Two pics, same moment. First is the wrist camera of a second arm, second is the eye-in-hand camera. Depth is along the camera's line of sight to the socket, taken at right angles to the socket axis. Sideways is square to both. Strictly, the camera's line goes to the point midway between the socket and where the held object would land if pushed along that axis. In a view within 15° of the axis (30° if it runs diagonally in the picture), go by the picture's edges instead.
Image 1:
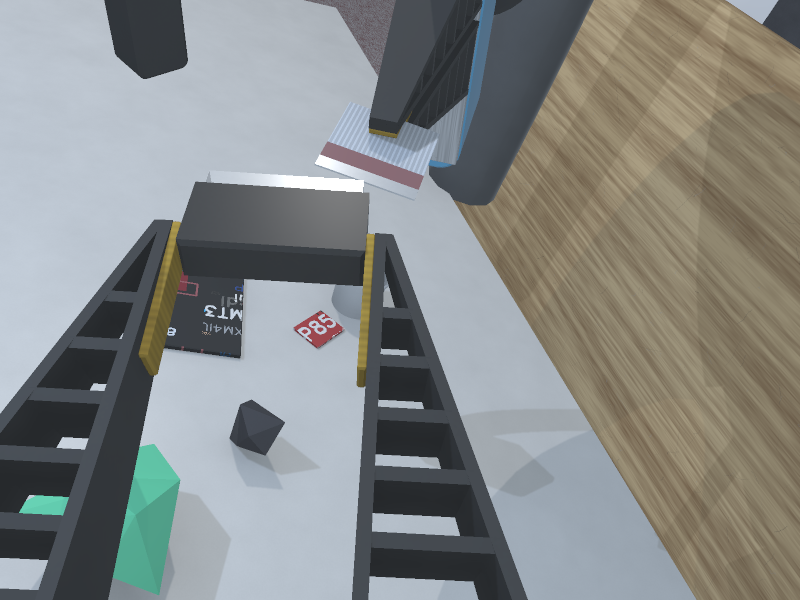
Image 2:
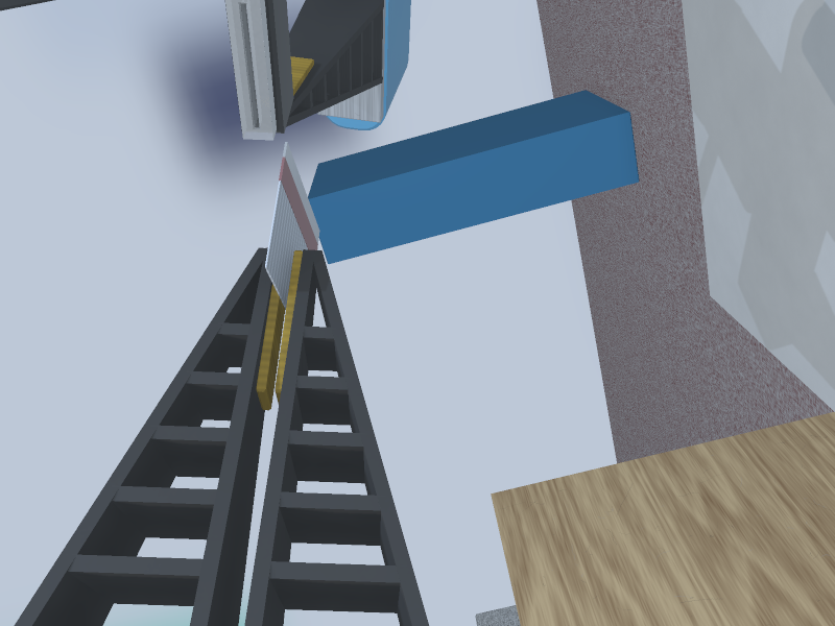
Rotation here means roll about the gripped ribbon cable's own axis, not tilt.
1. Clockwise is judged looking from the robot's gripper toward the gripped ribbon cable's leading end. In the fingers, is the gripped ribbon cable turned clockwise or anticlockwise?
Anticlockwise
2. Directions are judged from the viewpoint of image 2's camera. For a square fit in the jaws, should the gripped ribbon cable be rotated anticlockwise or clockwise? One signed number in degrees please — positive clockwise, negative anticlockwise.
9.7
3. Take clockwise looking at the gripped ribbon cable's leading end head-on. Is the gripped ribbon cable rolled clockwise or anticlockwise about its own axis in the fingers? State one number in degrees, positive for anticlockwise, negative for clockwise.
-9.7
